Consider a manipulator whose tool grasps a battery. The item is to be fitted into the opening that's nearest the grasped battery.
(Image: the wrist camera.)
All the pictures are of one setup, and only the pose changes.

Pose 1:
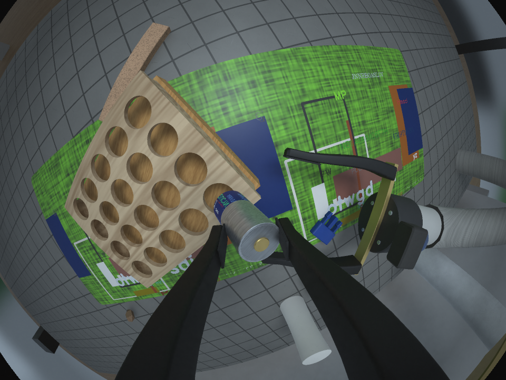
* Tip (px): (230, 206)
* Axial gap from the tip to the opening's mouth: 13 mm

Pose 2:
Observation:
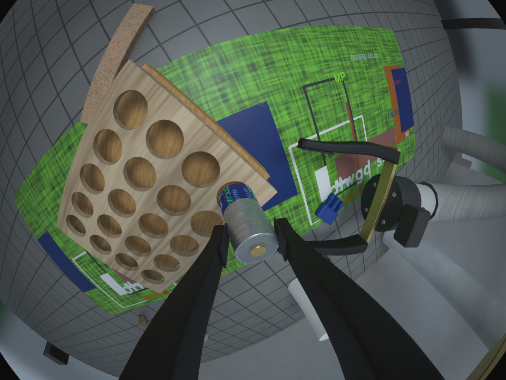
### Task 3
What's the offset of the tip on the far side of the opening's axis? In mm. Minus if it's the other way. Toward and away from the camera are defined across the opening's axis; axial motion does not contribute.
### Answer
-2
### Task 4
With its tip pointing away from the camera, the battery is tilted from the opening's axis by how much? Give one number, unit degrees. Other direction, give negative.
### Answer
-7.4
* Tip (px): (236, 198)
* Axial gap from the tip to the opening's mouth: 4 mm

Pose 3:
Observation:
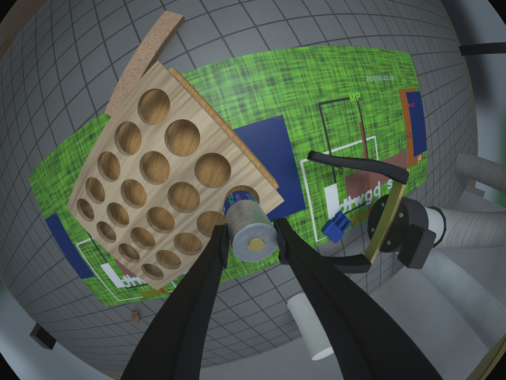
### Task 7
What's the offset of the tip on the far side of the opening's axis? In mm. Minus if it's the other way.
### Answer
+1
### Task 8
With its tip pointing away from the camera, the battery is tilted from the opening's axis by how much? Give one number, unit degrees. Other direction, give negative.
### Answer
+2.3
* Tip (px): (239, 206)
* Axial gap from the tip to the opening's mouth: 6 mm

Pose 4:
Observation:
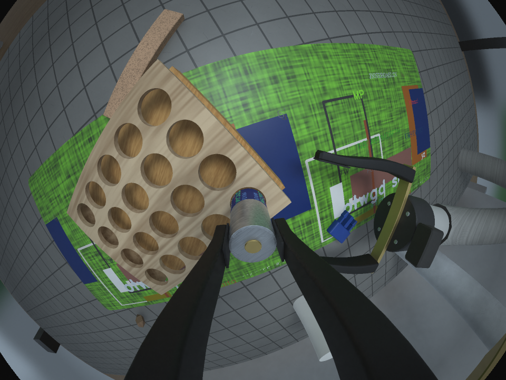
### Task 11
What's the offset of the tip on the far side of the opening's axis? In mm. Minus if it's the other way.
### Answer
0
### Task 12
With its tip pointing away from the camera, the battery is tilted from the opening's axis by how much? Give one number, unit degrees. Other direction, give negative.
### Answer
0.0
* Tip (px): (248, 204)
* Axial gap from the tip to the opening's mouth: 0 mm
